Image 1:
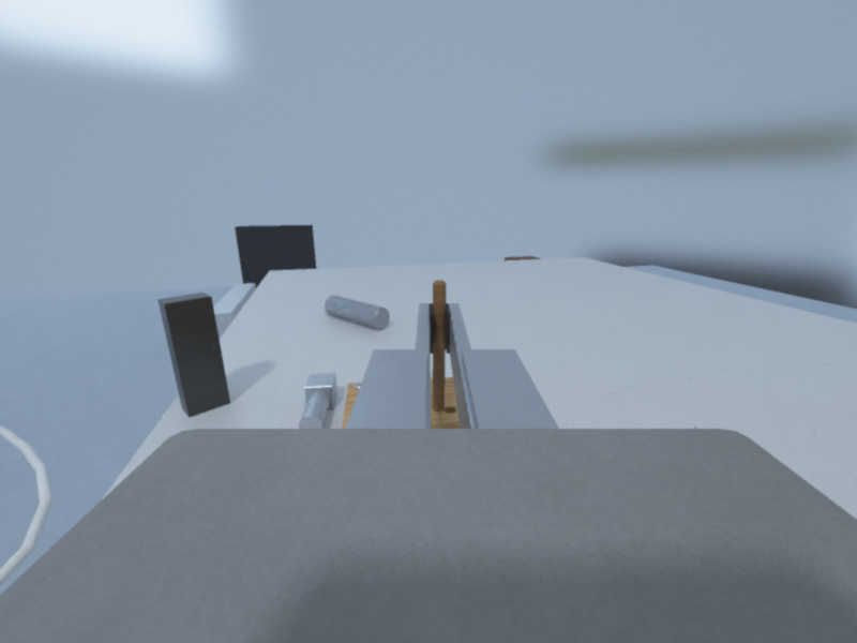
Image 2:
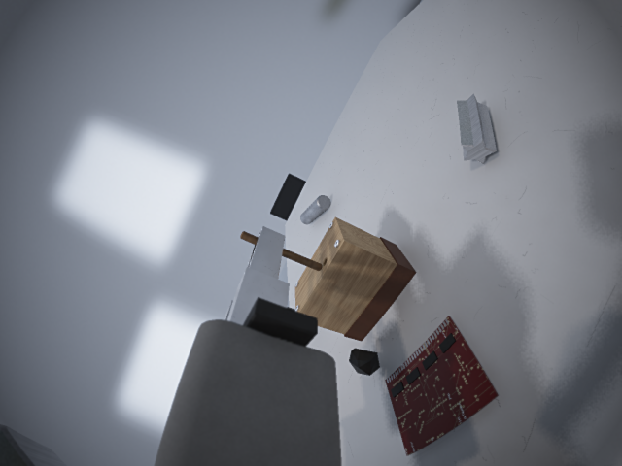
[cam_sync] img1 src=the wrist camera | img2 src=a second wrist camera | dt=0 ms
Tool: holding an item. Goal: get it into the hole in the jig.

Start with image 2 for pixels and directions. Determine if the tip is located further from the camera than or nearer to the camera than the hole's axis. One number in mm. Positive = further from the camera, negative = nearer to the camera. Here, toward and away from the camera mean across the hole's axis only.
2.2

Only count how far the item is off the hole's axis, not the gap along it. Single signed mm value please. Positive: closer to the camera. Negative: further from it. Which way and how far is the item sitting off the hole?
-2.2

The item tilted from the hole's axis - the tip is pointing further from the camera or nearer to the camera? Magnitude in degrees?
0°
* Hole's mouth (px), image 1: [450, 409]
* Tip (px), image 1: [438, 409]
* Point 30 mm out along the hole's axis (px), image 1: [451, 344]
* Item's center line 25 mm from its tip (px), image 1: [438, 356]
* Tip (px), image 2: [320, 267]
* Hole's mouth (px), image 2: [324, 261]
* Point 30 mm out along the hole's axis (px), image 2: [283, 244]
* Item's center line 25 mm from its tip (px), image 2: [286, 253]
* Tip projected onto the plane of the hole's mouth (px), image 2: [321, 268]
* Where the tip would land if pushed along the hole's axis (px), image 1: [438, 410]

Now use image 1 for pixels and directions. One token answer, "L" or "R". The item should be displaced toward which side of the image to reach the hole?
R
